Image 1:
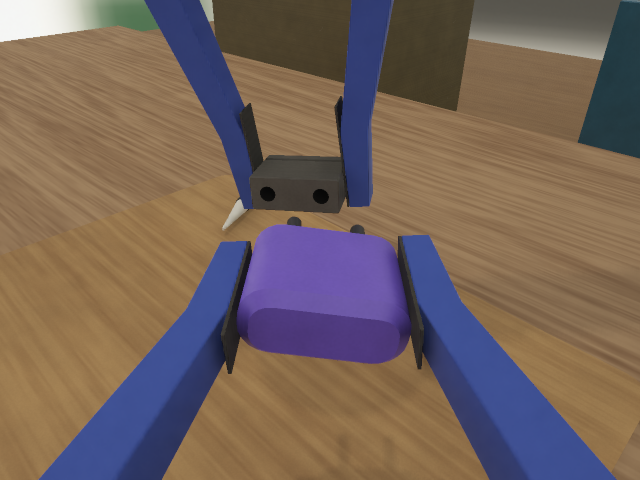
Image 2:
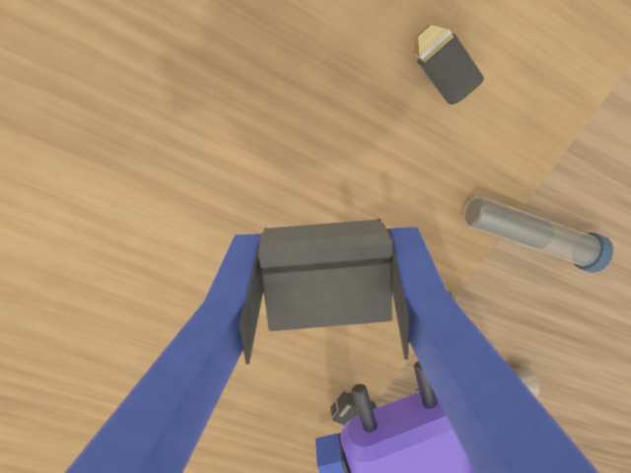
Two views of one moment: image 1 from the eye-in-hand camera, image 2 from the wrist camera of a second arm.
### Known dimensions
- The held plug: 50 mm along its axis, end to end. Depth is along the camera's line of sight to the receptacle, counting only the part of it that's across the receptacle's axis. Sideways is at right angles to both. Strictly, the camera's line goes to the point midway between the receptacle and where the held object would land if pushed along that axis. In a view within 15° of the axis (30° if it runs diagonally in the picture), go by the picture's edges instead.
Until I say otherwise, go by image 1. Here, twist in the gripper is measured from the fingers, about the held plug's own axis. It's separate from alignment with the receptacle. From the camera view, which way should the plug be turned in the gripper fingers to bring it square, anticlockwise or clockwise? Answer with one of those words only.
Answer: anticlockwise
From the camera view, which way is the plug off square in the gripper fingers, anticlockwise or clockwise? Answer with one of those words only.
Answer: clockwise
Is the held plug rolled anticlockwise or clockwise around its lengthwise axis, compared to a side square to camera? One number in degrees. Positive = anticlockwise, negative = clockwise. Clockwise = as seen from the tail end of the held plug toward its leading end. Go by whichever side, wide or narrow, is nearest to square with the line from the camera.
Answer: -6.8
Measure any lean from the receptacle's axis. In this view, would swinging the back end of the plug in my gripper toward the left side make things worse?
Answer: No
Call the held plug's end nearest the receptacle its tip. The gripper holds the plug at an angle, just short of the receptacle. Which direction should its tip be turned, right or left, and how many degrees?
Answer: Right, 10.2 degrees
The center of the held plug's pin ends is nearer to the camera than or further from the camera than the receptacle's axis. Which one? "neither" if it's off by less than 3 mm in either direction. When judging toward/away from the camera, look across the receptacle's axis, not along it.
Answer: nearer
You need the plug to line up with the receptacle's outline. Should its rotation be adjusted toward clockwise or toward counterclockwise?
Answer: It should be adjusted toward counterclockwise.
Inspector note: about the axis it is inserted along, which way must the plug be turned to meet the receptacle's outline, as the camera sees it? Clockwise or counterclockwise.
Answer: counterclockwise
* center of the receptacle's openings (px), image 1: [293, 195]
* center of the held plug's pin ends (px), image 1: [325, 226]
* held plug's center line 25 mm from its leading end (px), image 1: [325, 271]
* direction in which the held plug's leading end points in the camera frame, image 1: [0.02, -0.49, 0.87]
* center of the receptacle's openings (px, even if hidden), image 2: [329, 313]
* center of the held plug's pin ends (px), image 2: [390, 375]
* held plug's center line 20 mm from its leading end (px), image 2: [403, 425]
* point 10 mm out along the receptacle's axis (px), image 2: [331, 344]
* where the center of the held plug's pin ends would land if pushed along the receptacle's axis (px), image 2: [389, 309]
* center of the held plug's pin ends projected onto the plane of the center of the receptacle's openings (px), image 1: [339, 196]
